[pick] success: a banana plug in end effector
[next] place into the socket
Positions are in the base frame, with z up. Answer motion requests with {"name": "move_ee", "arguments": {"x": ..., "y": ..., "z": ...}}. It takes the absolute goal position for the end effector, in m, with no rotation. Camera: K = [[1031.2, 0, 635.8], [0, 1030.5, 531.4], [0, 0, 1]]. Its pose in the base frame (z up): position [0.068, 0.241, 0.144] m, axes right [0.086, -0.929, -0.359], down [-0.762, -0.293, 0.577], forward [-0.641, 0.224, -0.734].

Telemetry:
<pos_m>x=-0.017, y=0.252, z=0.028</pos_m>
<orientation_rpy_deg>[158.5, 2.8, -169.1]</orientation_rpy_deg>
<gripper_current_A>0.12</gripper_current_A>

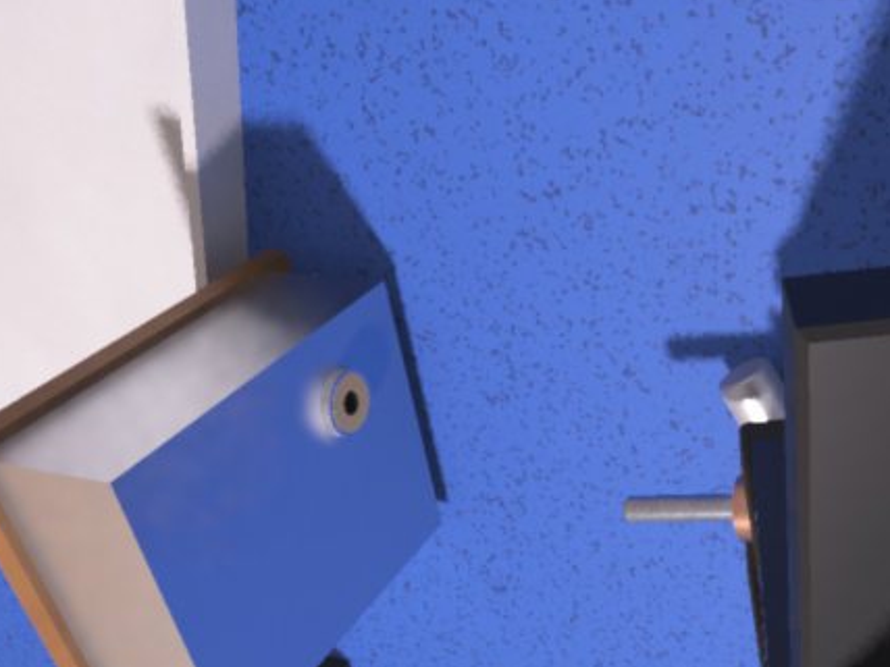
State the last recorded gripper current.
0.12 A

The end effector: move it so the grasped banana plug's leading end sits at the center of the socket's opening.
{"name": "move_ee", "arguments": {"x": -0.019, "y": 0.304, "z": 0.020}}
